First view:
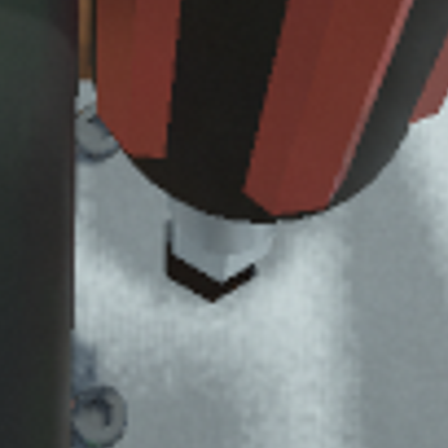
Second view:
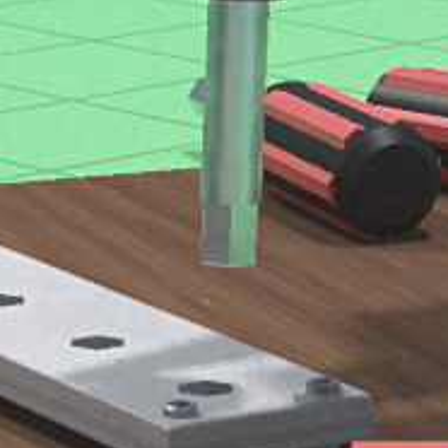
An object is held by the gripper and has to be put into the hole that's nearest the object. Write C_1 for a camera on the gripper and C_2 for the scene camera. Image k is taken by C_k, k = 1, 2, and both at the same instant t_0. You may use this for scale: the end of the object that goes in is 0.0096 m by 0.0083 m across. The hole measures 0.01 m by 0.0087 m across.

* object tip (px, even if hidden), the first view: [219, 226]
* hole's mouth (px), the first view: [210, 249]
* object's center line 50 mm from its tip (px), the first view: [260, 28]
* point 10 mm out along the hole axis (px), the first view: [215, 217]
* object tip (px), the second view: [227, 262]
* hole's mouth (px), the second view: [206, 388]
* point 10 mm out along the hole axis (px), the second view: [206, 326]
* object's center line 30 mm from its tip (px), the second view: [235, 72]
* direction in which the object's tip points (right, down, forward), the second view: [-0.05, 0.97, 0.22]
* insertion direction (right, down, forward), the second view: [-0.01, 0.97, 0.25]
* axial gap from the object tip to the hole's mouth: 20 mm
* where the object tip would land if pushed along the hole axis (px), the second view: [227, 385]
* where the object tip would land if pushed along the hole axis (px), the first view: [208, 290]
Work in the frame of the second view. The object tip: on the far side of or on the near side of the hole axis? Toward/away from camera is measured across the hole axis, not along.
far side
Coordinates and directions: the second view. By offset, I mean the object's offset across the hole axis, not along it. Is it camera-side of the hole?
No.
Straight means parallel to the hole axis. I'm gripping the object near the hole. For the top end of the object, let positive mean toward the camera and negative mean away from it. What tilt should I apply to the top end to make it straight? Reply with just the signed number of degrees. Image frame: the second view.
2
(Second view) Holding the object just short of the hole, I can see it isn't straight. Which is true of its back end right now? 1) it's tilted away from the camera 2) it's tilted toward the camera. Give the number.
1
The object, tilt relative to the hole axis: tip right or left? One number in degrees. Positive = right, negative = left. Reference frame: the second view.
-2
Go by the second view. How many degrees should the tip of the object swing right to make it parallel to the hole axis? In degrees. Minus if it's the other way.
2
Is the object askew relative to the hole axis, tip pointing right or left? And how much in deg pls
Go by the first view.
left, 1 deg
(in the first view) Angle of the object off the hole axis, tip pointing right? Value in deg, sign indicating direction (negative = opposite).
-1
